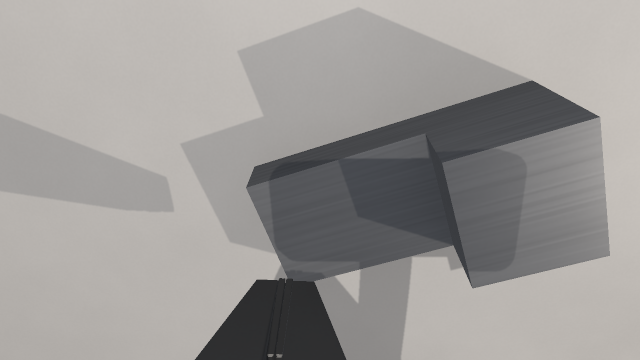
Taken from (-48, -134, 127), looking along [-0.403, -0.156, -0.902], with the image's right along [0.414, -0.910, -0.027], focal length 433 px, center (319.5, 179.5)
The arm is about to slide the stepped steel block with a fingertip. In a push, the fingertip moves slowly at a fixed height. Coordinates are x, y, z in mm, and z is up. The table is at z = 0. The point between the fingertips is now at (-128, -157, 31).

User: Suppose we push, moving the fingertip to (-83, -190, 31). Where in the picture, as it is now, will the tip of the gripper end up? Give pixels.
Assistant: (474, 215)

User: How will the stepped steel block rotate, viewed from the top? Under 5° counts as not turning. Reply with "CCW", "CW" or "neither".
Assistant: neither

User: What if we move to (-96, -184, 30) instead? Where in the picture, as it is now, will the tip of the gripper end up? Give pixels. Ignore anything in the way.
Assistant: (426, 243)

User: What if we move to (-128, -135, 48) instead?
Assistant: (195, 310)

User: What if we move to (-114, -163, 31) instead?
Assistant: (325, 267)
